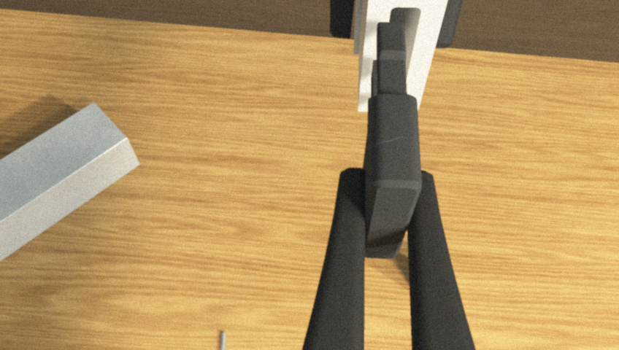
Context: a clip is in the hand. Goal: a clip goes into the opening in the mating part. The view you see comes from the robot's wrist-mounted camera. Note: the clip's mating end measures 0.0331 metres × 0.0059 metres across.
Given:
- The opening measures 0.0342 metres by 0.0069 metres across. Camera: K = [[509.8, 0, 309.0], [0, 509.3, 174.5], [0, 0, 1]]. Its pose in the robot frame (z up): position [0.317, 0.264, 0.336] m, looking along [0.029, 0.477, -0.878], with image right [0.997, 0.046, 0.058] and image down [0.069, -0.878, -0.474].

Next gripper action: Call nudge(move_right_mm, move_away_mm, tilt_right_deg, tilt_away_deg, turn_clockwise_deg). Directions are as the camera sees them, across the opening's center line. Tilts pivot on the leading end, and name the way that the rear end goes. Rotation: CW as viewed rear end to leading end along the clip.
nudge(3.3, 3.3, 0, 0, 0)
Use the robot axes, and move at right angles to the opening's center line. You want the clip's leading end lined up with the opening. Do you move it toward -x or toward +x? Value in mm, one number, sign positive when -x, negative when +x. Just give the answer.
-3.9
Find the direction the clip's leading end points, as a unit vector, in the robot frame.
[0.01, 1.00, -0.01]
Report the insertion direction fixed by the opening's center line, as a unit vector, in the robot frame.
[0.01, 1.00, -0.01]
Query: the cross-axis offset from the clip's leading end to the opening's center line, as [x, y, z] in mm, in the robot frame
[3.9, -0.1, -2.5]
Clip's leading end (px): (384, 68)
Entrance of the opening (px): (397, 59)
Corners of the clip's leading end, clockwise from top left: (377, 21), (404, 22), (389, 105), (367, 105)
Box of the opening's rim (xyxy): [377, 6, 422, 101]
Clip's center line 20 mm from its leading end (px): (385, 136)
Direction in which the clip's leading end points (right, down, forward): [0.06, -0.87, 0.49]
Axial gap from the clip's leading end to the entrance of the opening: 5.4 mm
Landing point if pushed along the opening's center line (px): (383, 51)
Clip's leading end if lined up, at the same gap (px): (397, 76)
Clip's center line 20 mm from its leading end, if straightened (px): (385, 136)
